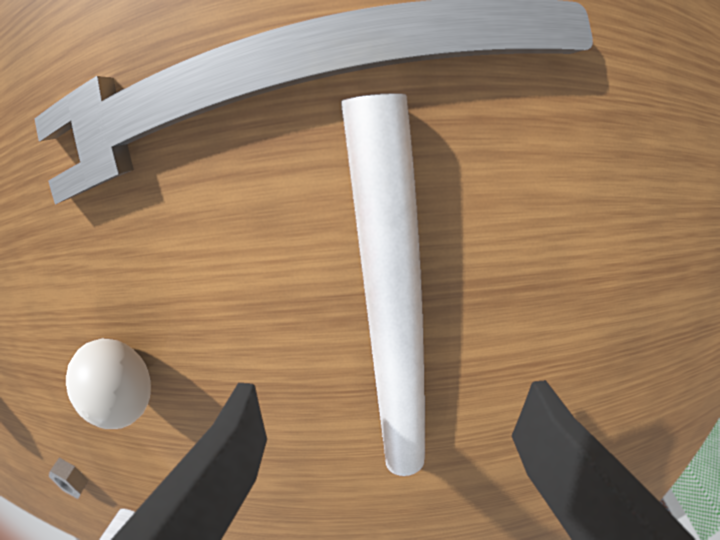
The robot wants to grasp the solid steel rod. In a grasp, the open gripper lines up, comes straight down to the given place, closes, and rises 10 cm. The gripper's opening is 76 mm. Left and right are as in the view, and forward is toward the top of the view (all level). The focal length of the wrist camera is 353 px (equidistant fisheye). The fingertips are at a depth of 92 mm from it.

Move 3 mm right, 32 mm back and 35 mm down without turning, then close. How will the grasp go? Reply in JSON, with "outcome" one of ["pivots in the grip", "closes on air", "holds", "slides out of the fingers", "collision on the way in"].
{"outcome": "holds"}

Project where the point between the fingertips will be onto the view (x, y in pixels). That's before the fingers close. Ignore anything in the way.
(393, 409)

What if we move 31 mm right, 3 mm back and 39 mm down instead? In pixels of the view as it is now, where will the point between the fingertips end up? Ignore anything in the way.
(468, 345)
